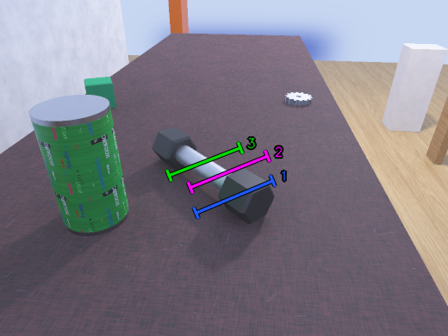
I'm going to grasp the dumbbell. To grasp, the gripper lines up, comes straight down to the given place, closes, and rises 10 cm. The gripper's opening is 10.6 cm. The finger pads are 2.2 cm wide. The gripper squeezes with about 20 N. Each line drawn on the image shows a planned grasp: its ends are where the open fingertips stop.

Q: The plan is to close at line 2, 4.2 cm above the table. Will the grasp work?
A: No.
